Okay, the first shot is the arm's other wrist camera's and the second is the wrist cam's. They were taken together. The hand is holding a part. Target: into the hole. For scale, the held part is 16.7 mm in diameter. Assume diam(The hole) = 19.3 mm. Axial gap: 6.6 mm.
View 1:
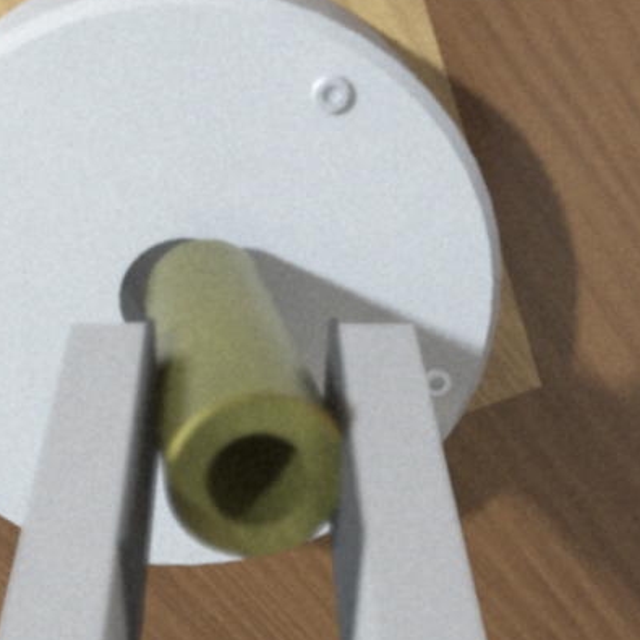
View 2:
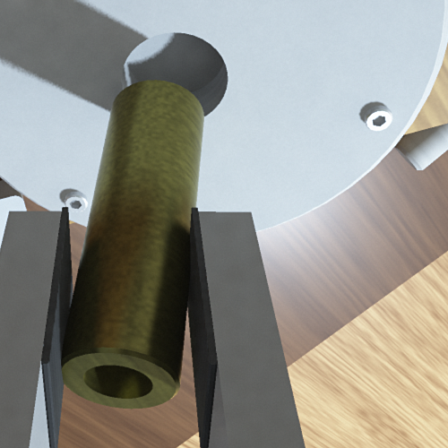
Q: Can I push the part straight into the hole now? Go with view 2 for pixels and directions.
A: No. Swing the part's back end 4° right and 8° closer to the camera, pivoting on its tip. Shift the part 3 mm right and 3 mm closer to the camera. Then slide it straight in.
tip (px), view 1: (206, 298)
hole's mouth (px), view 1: (186, 300)
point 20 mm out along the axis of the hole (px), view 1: (187, 369)
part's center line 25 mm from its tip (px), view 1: (225, 365)
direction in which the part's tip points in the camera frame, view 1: [-0.10, -0.37, 0.92]
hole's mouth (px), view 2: (174, 81)
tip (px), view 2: (157, 117)
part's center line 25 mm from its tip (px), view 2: (141, 224)
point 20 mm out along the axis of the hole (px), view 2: (172, 147)
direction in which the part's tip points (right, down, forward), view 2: [0.13, -0.78, 0.61]
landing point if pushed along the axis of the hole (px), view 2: (158, 96)
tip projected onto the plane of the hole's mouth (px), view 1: (205, 278)
